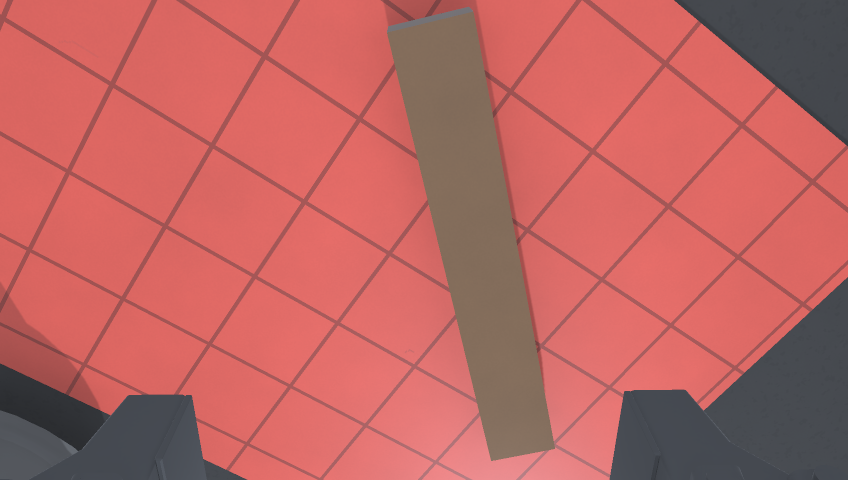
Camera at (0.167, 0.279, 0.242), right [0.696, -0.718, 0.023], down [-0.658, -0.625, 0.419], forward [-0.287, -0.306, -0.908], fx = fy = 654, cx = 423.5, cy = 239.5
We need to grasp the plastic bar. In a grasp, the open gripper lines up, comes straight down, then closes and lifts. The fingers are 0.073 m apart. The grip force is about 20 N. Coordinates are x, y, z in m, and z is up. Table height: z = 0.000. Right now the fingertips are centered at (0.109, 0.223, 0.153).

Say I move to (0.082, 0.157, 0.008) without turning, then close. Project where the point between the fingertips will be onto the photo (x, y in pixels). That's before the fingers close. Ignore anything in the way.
(479, 321)

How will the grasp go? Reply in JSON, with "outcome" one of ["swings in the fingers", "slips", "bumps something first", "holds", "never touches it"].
{"outcome": "holds"}

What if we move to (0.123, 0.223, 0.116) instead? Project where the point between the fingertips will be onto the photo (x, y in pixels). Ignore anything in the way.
(454, 290)

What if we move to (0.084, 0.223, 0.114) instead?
(338, 390)

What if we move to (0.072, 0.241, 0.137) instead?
(223, 443)
